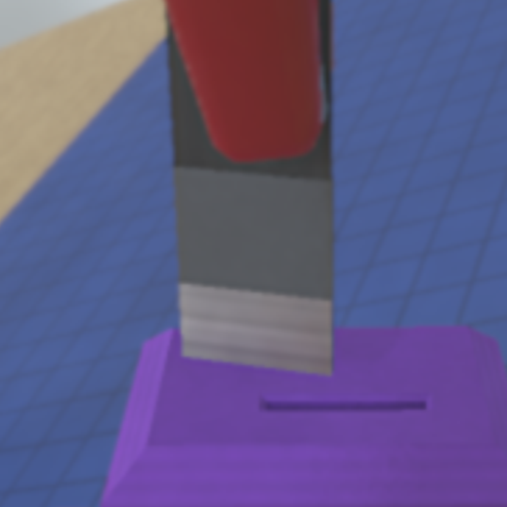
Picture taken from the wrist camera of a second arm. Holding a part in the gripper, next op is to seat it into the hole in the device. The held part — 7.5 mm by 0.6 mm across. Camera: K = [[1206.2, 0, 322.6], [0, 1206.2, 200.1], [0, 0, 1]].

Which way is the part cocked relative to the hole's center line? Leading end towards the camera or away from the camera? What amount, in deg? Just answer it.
0 deg
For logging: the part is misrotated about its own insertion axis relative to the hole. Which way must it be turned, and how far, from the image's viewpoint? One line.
counterclockwise 15 degrees
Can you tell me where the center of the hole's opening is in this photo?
(346, 401)
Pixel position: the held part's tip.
(257, 363)
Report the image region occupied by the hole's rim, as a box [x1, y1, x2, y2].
[265, 395, 427, 407]
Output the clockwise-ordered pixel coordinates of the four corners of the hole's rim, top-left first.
(266, 396), (425, 395), (427, 406), (265, 407)
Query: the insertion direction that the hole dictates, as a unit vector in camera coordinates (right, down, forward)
[0.00, 0.92, 0.39]
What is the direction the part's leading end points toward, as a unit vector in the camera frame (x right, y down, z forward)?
[0.00, 0.92, 0.39]
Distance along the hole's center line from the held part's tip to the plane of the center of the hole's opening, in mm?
2.4 mm
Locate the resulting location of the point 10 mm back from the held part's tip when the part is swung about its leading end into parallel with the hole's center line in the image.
(252, 171)
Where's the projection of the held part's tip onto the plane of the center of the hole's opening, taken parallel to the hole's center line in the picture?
(258, 405)
